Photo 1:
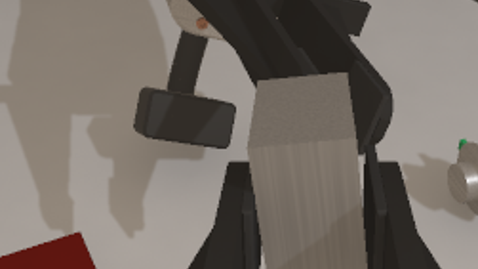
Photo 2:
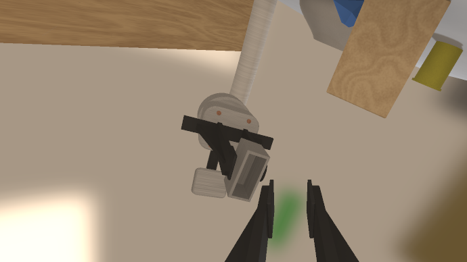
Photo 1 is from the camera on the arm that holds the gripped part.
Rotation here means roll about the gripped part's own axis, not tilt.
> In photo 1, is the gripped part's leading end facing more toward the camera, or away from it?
Away

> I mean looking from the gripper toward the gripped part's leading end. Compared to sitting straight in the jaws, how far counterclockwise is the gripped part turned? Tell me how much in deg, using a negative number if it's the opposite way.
6

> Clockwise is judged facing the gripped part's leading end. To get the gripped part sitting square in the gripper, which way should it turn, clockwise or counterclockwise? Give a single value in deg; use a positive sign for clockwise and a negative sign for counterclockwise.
-6

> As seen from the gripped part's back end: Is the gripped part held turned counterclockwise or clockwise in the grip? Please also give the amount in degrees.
Counterclockwise, 6 degrees
